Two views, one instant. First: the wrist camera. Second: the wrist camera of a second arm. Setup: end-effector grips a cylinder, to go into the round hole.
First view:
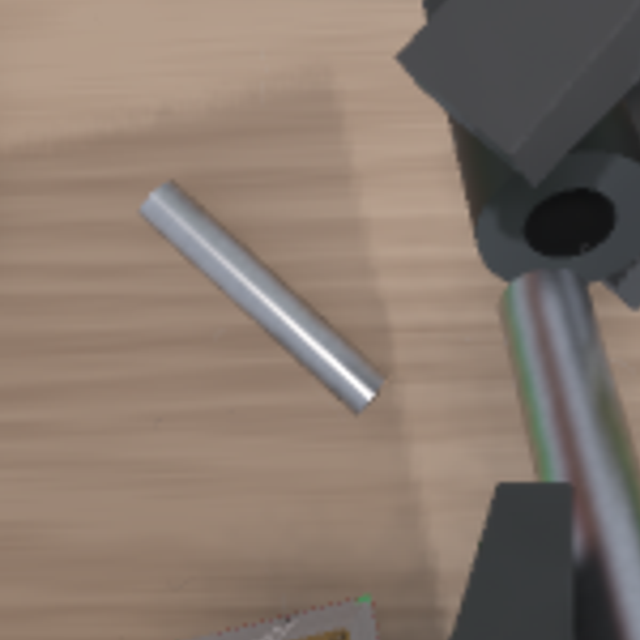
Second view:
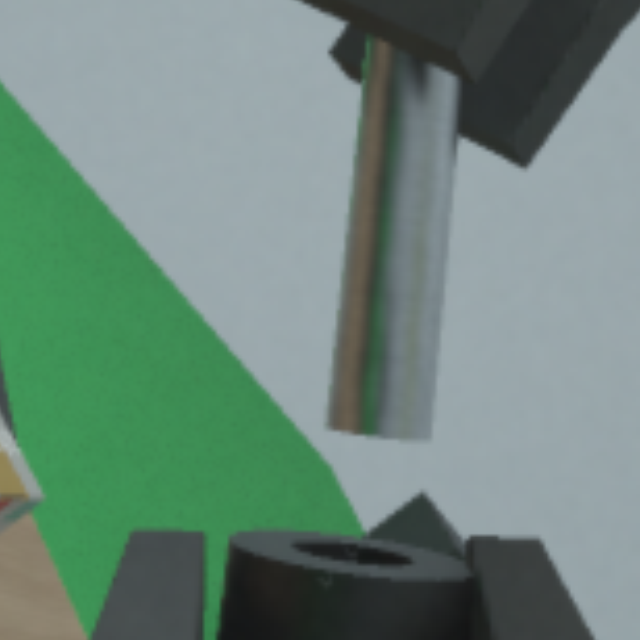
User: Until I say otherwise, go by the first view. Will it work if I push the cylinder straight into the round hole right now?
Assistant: Not yet. Shift the cylinder 5.0 mm to the right. Then guide it straight in.
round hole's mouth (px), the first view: (570, 223)
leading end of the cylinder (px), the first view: (543, 301)
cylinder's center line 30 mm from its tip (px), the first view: (614, 569)
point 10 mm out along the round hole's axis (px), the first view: (591, 293)
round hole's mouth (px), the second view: (351, 553)
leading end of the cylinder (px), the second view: (378, 434)
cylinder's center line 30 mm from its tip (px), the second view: (410, 104)
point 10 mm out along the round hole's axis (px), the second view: (364, 429)
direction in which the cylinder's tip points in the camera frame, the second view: [-0.12, 0.96, -0.24]
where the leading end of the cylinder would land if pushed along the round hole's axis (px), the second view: (366, 546)
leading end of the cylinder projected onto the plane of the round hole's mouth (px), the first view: (525, 234)
